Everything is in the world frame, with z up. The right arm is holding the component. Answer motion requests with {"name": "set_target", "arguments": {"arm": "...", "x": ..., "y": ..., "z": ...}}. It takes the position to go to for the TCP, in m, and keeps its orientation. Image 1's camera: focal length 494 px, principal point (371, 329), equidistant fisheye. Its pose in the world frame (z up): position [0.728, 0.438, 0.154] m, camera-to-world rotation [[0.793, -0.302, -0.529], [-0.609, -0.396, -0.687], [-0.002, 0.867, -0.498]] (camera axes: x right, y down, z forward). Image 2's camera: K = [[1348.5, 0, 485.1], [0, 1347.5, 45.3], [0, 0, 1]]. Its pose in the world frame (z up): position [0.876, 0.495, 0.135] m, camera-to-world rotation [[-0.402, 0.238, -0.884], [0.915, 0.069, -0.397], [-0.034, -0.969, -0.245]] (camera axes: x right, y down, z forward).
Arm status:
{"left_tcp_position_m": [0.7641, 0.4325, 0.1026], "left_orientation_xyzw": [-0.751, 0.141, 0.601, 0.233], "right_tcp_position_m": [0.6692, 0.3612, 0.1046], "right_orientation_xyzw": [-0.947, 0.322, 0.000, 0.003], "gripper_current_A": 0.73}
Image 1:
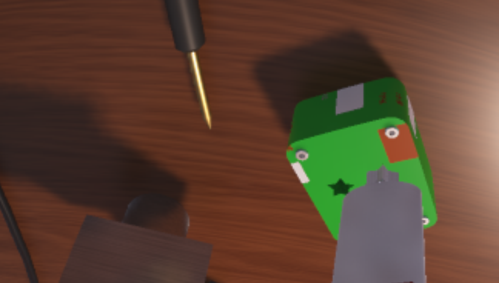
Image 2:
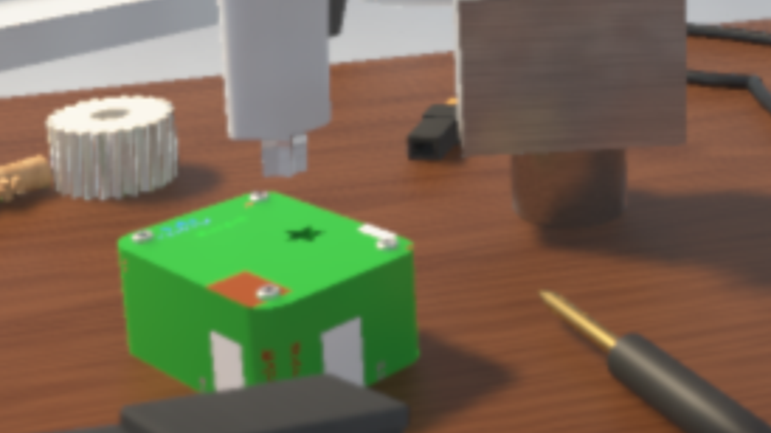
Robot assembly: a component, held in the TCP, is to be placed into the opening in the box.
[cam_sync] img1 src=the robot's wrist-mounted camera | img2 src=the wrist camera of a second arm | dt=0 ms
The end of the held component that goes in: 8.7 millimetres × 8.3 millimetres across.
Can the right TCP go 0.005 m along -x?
{"name": "set_target", "arguments": {"arm": "right", "x": 0.6642, "y": 0.3612, "z": 0.1046}}
